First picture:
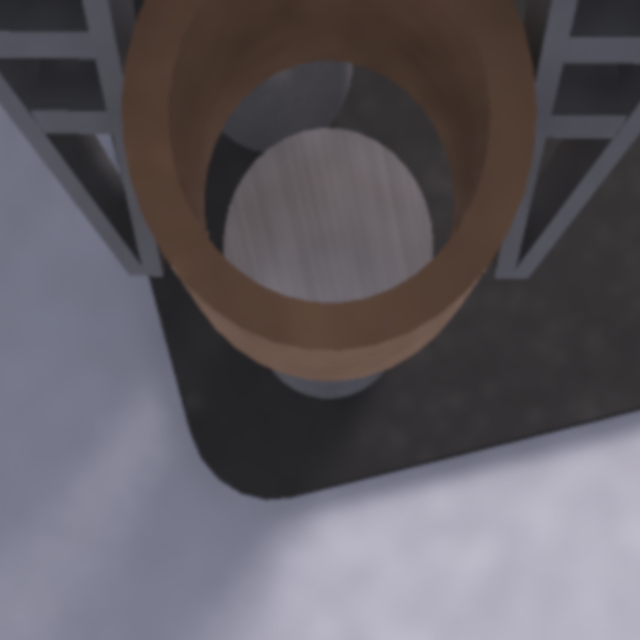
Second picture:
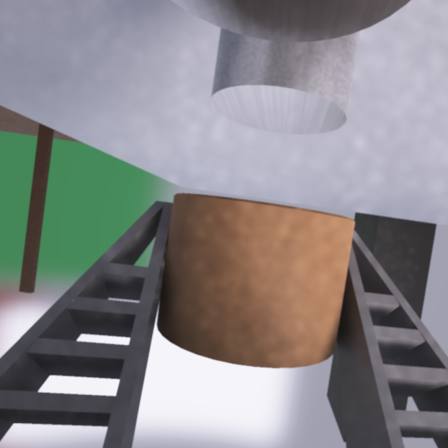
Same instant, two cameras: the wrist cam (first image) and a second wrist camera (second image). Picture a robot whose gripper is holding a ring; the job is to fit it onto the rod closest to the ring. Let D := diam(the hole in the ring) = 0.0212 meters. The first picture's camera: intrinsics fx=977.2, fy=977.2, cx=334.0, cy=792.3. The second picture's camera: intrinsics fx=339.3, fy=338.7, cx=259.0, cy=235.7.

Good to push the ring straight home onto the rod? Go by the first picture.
Yes. It's lined up and straight, so slide it straight on.
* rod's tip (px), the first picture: [328, 248]
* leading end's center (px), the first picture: [329, 207]
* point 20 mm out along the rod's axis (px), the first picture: [328, 187]
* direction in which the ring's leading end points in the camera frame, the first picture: [-0.01, -0.29, 0.96]
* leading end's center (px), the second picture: [264, 207]
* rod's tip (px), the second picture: [277, 114]
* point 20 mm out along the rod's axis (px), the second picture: [259, 243]
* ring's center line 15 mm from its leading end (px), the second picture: [250, 302]
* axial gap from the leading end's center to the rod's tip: 14 mm
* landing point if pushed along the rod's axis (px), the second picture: [278, 114]
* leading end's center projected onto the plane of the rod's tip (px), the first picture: [329, 248]
